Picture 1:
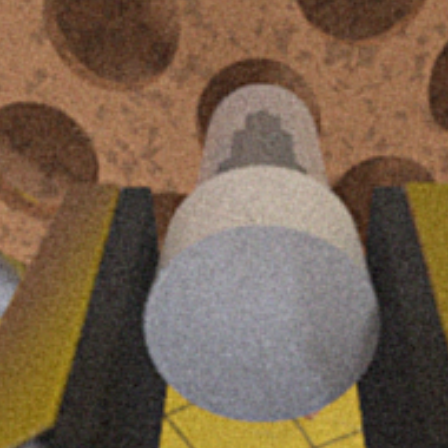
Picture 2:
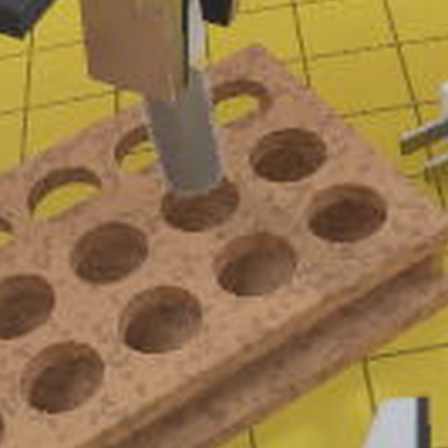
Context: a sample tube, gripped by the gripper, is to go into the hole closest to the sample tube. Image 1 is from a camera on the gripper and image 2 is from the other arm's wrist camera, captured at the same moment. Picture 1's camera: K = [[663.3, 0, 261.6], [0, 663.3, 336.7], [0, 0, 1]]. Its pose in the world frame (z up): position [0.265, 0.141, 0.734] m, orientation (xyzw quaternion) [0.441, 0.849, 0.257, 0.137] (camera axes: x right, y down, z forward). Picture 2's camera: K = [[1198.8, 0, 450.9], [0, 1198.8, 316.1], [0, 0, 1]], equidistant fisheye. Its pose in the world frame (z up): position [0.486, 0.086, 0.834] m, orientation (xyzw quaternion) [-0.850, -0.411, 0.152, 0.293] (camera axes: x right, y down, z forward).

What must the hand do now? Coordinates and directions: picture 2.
It's lined up and straight, so slide it straight in.
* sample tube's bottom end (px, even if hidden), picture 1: (262, 138)
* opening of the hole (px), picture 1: (257, 124)
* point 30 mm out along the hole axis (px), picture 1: (255, 198)
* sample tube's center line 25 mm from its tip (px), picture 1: (262, 204)
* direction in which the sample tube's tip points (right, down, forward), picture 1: [0.00, -0.55, 0.83]
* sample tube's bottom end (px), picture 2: (194, 176)
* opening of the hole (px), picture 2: (200, 202)
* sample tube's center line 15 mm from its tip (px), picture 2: (182, 129)
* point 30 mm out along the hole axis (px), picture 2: (177, 109)
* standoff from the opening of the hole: 8 mm
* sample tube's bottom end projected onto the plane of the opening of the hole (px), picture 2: (200, 200)
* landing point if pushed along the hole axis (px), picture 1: (262, 122)
